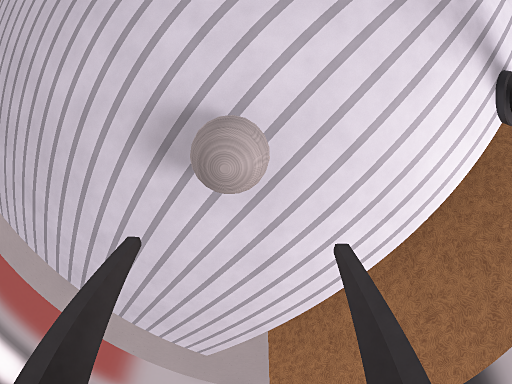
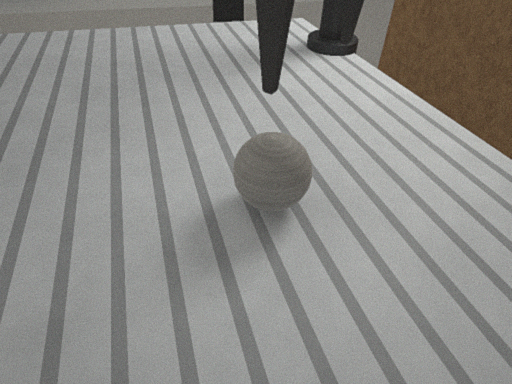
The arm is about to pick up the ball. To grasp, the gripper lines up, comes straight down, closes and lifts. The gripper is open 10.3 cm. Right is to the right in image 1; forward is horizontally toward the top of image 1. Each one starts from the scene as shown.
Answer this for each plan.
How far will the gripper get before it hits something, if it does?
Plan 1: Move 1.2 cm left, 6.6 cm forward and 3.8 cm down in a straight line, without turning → All the way
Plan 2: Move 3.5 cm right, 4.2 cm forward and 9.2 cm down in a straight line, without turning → About 7.5 cm
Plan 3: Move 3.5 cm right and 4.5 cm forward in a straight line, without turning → All the way
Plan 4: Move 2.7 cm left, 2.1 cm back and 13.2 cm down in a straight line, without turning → About 12.8 cm
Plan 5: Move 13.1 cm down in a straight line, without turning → About 12.3 cm
